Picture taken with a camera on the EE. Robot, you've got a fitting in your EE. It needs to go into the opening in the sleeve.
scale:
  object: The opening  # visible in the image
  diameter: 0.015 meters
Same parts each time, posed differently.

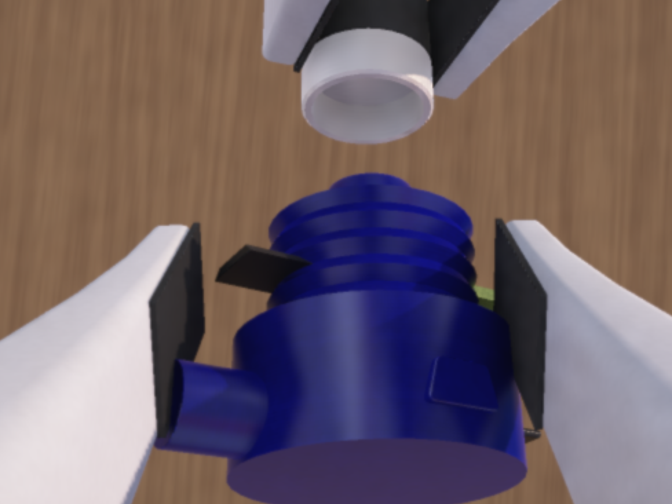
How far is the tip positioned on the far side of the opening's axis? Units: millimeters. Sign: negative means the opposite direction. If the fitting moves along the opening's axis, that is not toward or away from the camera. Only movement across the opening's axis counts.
0.0
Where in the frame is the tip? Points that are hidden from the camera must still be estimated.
[369, 194]
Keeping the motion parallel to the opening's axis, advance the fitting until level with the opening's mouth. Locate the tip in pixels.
[367, 110]

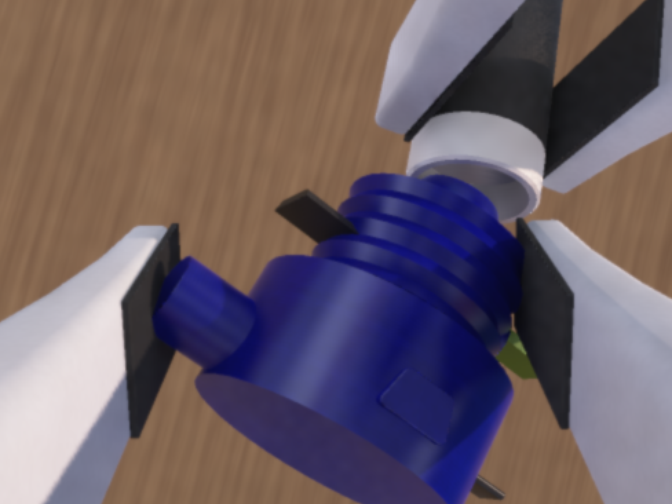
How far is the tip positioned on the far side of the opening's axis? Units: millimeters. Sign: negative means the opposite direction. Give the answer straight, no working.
-1.5
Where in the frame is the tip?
[458, 201]
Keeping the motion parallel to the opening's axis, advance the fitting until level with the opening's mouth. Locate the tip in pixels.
[461, 186]

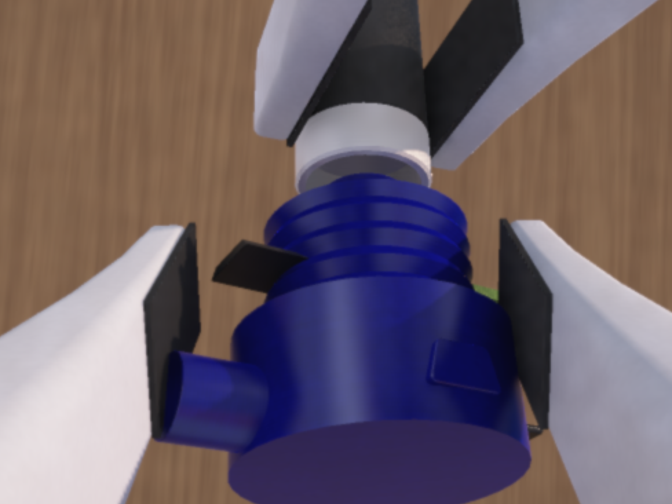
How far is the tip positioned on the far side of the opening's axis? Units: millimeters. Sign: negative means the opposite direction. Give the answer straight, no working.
0.0
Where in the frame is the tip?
[363, 196]
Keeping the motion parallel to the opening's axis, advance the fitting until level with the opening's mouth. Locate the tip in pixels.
[363, 186]
